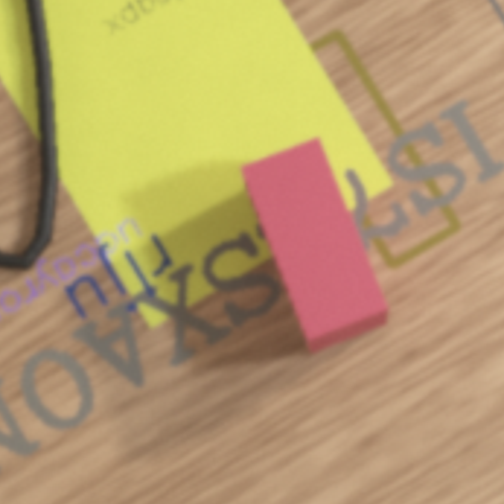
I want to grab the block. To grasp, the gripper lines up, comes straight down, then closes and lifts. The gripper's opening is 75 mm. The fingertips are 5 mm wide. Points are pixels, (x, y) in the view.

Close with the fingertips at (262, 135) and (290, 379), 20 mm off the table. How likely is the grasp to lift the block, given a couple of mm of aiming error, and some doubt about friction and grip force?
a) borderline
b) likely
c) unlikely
a
